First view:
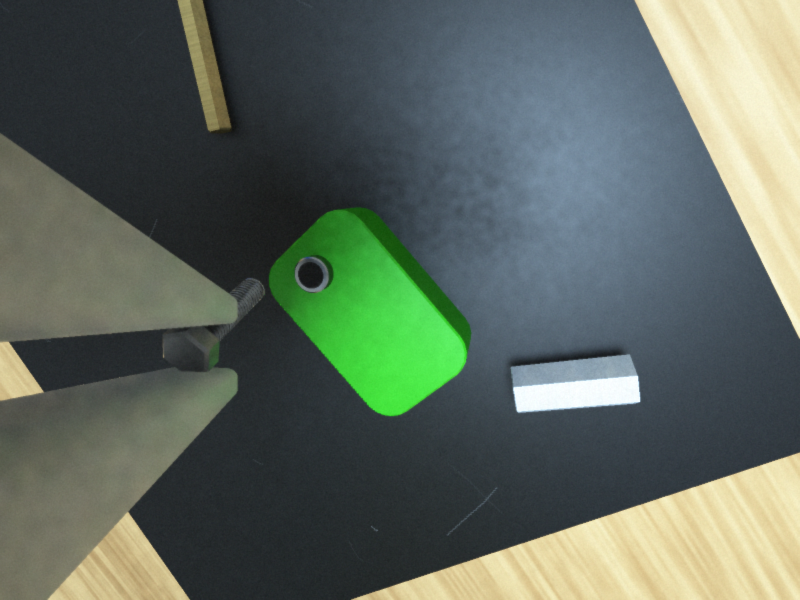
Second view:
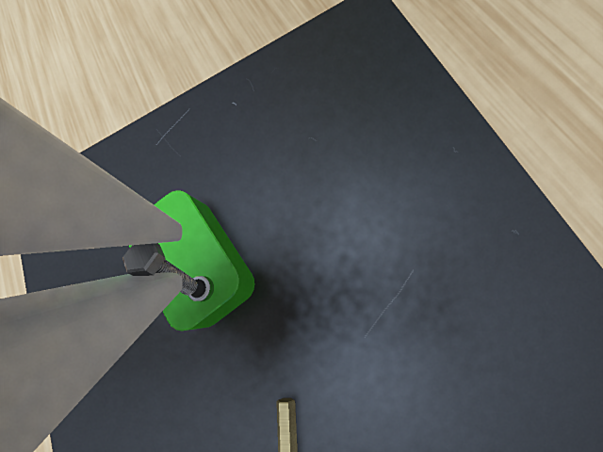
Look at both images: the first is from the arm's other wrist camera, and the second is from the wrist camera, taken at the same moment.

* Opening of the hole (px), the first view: [310, 275]
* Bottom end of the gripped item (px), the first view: [253, 288]
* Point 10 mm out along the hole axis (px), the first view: [294, 282]
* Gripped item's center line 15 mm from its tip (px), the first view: [220, 320]
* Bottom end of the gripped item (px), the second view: [189, 287]
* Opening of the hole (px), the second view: [197, 288]
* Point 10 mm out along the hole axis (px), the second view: [183, 287]
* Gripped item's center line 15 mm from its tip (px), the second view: [165, 271]
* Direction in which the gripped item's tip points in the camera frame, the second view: [0.19, 0.48, 0.86]
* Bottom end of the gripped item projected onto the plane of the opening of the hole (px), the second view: [213, 289]
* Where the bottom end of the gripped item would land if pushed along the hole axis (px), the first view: [286, 275]

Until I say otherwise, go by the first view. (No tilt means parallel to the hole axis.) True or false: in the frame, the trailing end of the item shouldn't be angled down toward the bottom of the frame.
True

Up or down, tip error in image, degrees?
Up 14°

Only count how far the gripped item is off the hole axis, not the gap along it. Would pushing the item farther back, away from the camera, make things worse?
Yes

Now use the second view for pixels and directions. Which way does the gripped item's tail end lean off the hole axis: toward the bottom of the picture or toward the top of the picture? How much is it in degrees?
Up, 15°
